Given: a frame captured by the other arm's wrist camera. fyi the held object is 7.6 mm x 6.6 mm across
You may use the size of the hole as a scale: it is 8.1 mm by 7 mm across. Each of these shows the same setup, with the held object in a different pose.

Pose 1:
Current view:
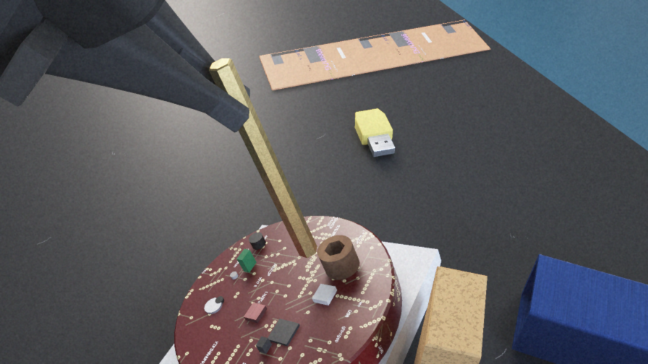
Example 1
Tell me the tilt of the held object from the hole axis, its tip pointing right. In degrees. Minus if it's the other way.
0.0

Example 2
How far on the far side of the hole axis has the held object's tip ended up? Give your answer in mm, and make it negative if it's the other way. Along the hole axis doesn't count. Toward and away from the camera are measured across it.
4

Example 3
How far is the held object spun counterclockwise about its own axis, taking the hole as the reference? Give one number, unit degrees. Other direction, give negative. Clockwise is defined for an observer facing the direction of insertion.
22.3

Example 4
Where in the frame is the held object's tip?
[308, 251]

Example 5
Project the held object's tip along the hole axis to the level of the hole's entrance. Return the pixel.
[308, 252]

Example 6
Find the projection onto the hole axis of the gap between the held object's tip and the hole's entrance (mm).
0

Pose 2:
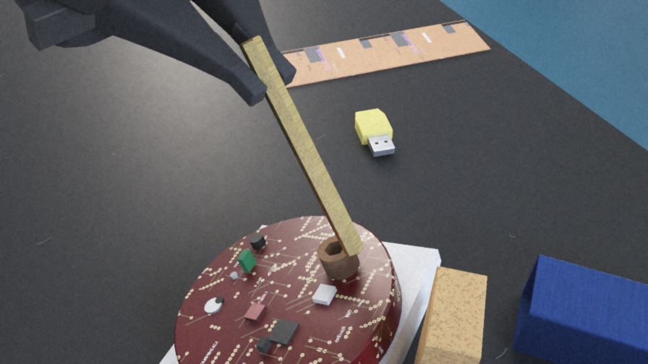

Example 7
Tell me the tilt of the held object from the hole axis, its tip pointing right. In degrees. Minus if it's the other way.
3.8

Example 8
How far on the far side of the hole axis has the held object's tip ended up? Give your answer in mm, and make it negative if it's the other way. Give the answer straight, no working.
-10

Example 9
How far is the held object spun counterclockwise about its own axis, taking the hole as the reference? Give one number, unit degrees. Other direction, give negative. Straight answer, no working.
1.9

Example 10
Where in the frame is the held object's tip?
[355, 251]

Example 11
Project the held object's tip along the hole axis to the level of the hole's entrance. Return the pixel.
[357, 257]

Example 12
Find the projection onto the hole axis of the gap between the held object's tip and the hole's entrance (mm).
3

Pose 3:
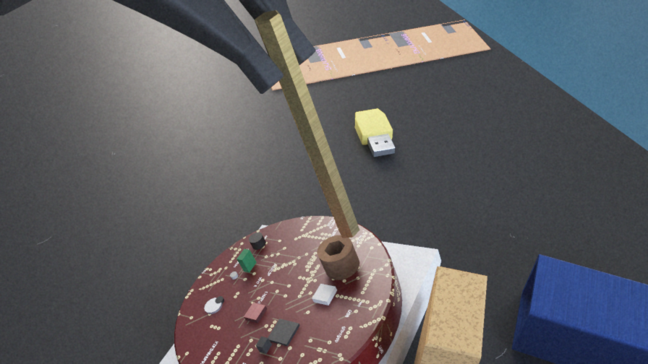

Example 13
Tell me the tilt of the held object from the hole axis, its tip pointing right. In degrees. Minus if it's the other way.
-0.6

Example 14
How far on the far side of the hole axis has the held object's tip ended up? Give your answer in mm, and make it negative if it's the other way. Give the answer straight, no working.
-10

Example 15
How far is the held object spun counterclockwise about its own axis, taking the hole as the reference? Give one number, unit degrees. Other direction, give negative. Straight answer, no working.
-14.4

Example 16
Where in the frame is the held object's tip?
[349, 231]

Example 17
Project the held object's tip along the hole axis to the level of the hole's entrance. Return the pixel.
[360, 257]

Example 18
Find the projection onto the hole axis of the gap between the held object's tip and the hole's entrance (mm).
13

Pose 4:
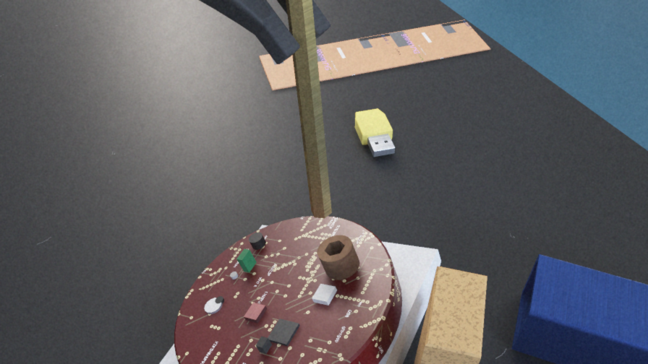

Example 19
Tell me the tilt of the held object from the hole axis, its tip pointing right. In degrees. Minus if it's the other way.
-13.0

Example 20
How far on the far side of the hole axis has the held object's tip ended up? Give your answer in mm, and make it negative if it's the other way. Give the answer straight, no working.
2

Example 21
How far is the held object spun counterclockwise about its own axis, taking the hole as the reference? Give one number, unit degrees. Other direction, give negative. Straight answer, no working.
-13.8

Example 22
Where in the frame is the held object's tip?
[321, 212]

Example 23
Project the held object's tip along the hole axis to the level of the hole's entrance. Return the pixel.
[335, 244]

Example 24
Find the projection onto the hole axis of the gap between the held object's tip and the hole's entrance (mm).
17

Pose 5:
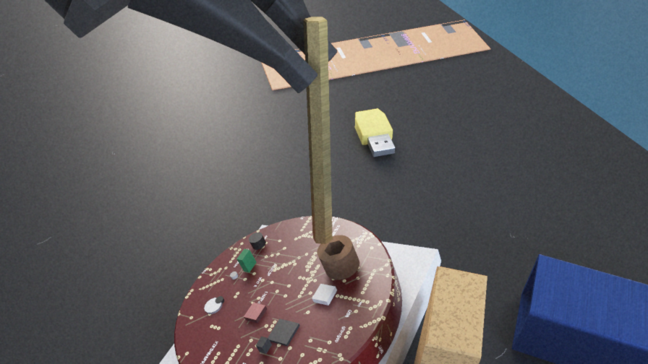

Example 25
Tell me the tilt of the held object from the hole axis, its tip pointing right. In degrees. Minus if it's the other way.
-18.2

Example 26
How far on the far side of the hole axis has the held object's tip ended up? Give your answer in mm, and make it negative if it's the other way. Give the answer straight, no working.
3

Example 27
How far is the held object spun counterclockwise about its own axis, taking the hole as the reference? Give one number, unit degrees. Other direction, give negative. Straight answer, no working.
-12.9

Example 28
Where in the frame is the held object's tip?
[322, 239]

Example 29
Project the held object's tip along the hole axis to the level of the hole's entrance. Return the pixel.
[325, 246]

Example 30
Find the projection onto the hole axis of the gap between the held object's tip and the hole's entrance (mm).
3

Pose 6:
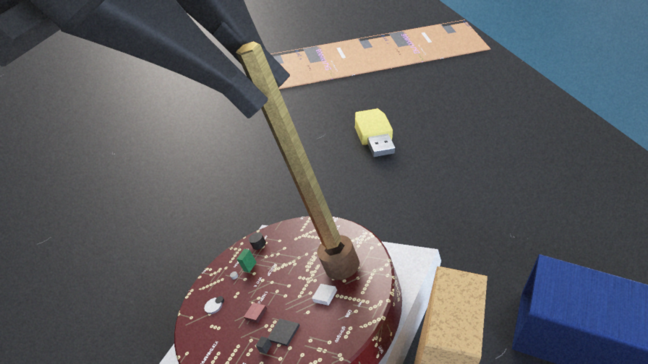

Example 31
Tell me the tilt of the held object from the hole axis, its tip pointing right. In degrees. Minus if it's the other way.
0.0

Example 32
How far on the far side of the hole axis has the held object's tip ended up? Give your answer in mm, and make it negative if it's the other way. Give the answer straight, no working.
0

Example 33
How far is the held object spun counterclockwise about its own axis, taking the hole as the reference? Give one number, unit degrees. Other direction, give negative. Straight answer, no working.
0.0

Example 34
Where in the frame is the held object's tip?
[332, 242]

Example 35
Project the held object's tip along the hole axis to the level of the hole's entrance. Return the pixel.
[334, 248]

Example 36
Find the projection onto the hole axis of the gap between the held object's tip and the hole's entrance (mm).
3

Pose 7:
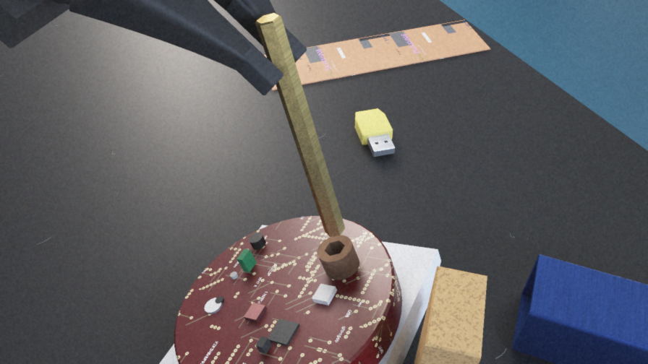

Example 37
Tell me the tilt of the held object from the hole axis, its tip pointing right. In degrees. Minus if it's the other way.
-3.9

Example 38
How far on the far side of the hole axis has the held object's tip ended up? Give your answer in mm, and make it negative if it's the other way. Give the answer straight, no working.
-3

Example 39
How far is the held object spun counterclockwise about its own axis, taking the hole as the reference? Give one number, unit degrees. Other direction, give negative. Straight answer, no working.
-3.1

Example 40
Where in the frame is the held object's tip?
[335, 230]

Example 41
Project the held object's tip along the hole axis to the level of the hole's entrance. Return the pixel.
[343, 249]

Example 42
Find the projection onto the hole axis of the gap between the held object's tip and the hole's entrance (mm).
10

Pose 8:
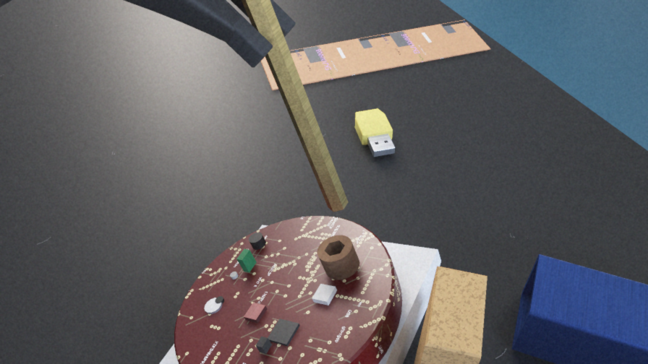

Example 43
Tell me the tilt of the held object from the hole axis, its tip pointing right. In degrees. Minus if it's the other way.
0.0

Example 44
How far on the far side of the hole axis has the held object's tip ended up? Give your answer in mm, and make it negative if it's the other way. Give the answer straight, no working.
1

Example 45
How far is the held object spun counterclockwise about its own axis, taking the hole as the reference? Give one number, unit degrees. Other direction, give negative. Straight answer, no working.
-0.5

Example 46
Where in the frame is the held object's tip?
[338, 205]

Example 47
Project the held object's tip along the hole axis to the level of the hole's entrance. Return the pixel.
[351, 238]

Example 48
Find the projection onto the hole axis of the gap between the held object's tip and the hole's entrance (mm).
17
